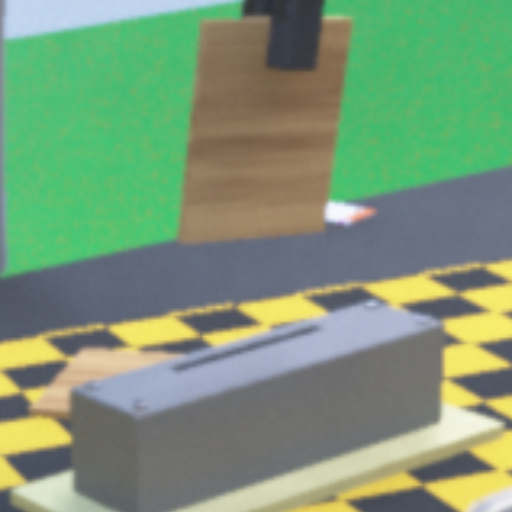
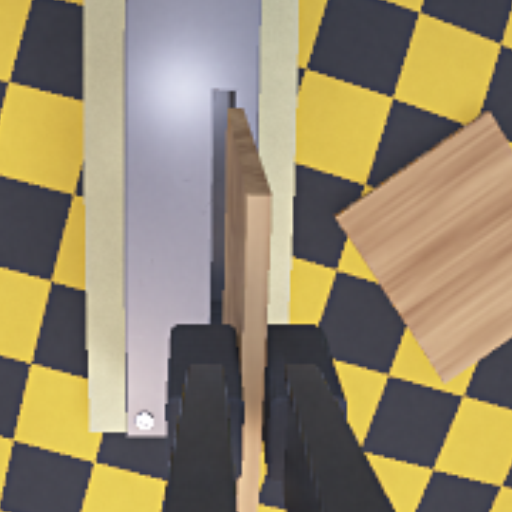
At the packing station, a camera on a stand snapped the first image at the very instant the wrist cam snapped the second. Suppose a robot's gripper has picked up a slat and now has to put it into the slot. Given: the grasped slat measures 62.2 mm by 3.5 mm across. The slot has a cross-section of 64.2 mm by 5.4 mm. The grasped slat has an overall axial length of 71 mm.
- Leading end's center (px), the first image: (252, 236)
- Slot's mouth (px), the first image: (247, 347)
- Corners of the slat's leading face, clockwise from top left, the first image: (176, 241), (317, 230), (324, 232), (183, 244)
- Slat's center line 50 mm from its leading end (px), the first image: (270, 84)
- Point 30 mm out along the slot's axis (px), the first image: (247, 262)
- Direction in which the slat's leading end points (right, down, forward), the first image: [-0.05, 0.93, 0.35]
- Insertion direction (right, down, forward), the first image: [0.08, 0.91, 0.41]
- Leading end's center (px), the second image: (232, 245)
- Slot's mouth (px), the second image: (222, 210)
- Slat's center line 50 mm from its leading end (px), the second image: (244, 340)
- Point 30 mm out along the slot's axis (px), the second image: (228, 228)
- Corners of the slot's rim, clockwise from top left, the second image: (214, 90), (234, 91), (229, 325), (210, 324)
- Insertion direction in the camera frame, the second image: [-0.02, -0.30, 0.95]
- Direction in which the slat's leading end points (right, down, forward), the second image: [0.00, -0.43, 0.90]
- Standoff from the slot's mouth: 38.0 mm
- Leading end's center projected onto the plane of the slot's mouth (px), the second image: (224, 219)
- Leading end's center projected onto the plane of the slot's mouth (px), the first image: (251, 345)
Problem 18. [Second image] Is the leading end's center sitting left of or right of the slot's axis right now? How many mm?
Right, 0.6 mm
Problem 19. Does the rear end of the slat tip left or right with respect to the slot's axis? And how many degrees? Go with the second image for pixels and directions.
Left, 1°
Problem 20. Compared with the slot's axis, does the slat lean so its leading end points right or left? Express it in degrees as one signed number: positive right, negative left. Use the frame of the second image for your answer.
1
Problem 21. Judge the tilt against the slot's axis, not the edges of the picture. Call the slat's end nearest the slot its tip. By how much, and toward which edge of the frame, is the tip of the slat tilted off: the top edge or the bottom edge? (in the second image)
8° toward the top edge
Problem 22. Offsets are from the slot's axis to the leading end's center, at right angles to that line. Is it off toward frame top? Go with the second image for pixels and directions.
No
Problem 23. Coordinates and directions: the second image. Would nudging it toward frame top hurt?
No
